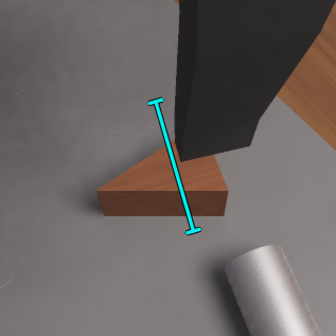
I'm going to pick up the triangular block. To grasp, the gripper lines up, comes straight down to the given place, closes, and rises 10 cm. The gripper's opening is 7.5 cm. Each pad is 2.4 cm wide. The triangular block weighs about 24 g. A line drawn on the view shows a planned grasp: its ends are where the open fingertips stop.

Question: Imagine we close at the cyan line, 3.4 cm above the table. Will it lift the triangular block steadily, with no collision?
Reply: No
